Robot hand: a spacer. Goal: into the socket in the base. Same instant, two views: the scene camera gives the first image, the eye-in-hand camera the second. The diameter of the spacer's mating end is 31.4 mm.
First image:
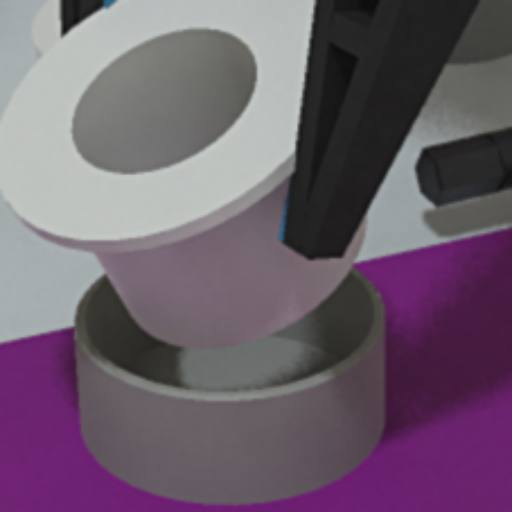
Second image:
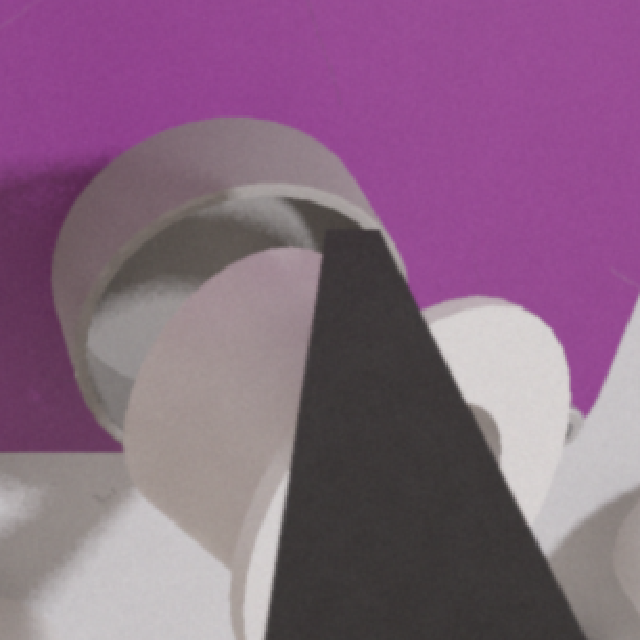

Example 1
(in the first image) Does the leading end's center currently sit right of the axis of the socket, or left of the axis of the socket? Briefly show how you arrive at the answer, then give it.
Leading end at (242, 246), socket at (228, 312)
Gap along the axis ≈ 8.4 mm
Pushed straight in, it lands at (244, 307)
Its miss has a component of 16.0 px right
Scale that way ≈ 8.28 px/mm
Offset = 16.0 / 8.28 = 1.9 mm
Answer: Right
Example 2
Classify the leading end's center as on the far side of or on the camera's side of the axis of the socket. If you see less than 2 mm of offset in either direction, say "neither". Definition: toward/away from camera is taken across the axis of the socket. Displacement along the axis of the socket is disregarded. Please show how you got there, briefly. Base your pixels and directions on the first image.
The first image: leading end at (242, 246), socket at (228, 312)
The second image: leading end at (246, 385), socket at (246, 336)
Let g be the gap along the axis, d the offset away from the first image's camera, and s the offset to the right in the first image
s ≈ 1.9 mm
In the first image it looks 7.7 mm out along the axis: 0.85 g + 0.52 d = 7.7
In the second image it looks -2.1 mm across the axis (right is positive): -0.79 d - 0.61 s = -2.1
Solving: g = 8.3 mm, d = 1.2 mm
Answer: neither
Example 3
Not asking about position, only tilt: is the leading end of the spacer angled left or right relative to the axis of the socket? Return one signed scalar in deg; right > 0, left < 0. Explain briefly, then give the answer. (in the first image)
Leading end at (242, 246)
20 mm back along its center line: (180, 131)
If it were straight, that would be at (238, 96)
The difference has a component of 58.7 px left
At about 8.69 px/mm, that's 58.7 / 8.69 = 6.8 mm
Its tail end leans asin(6.8 / 20) = 20° that way, so its leading end points right
Answer: 20
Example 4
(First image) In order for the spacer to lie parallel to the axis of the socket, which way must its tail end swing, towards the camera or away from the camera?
Away
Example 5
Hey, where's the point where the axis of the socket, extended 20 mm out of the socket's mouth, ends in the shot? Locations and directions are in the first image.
(224, 165)
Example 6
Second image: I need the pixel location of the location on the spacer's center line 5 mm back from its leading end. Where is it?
(277, 408)
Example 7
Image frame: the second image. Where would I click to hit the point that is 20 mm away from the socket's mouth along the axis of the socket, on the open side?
(298, 453)
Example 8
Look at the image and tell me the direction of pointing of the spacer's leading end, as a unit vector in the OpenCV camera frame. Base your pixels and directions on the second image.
[-0.64, -0.43, 0.63]
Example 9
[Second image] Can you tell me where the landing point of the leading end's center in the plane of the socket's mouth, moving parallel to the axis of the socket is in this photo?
(226, 338)
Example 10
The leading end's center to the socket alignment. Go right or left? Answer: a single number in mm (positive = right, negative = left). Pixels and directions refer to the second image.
2.1
